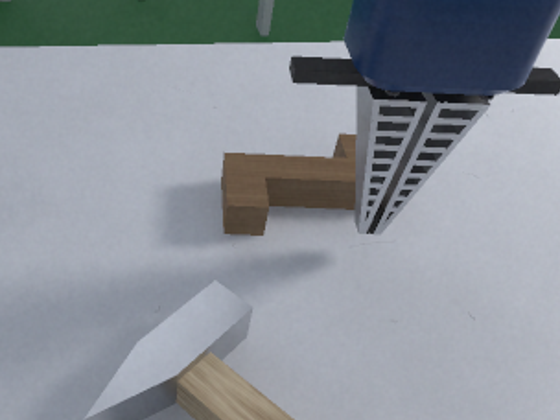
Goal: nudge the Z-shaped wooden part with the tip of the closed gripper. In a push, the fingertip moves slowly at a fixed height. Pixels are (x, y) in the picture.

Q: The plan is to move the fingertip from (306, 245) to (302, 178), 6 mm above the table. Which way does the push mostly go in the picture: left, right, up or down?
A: up

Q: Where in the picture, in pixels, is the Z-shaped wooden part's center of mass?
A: (303, 181)

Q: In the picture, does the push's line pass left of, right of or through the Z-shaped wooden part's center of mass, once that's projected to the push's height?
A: Through it

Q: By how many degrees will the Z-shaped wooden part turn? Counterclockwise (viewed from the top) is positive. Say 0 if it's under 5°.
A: 0
